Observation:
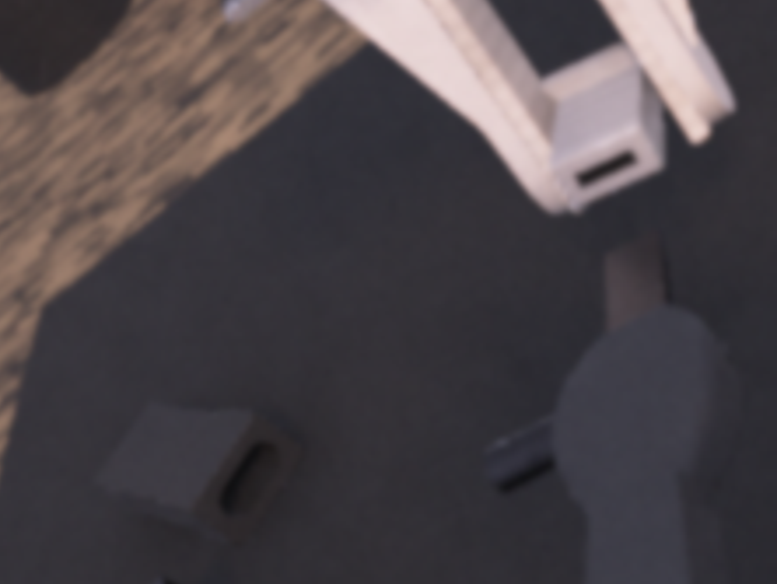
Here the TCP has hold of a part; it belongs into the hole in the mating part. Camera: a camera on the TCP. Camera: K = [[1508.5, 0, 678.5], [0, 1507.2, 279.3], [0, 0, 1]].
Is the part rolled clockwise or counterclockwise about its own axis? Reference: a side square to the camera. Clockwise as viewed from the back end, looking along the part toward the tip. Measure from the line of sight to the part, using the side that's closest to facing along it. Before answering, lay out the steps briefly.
Across its tip, its midline runs from (608, 259) to (661, 230)
Square to the camera, that would run from (604, 246) to (665, 242)
So it's rolled about 27° counterclockwise
Answer: Counterclockwise
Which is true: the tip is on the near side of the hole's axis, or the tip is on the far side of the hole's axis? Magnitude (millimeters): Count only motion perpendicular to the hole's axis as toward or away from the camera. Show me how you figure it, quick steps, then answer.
Tip at (634, 244), hole at (606, 168)
Gap along the axis ≈ 6.1 mm
Pushed straight in, it lands at (635, 217)
Its miss has a component of 47.1 px to the far side
Scale that way ≈ 9.16 px/mm
Offset = 47.1 / 9.16 = 5.1 mm
Answer: 5.1 mm to the far side
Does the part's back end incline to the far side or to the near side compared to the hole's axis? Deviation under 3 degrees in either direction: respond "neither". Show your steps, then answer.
If it were straight, the part would be seen about 27° from end-on
It's seen about 28° from end-on
Its back end leans 28 - 27 = 1° to the far side, so its tip points to the near side
Answer: neither
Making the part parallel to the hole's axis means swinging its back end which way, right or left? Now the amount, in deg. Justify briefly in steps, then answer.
Tip at (634, 244)
30 mm back along its center line: (647, 422)
If it were straight, that would be at (631, 418)
The difference has a component of 15.9 px right
At about 12.69 px/mm, that's 15.9 / 12.69 = 1.3 mm
Its back end leans asin(1.3 / 30) = 2° that way, so its tip points left
Answer: 2 degrees left
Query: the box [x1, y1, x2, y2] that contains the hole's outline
[572, 147, 639, 189]
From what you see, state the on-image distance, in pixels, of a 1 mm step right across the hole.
10.2
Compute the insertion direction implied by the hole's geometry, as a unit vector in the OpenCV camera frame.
[-0.02, -0.48, 0.88]
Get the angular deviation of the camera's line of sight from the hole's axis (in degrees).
24
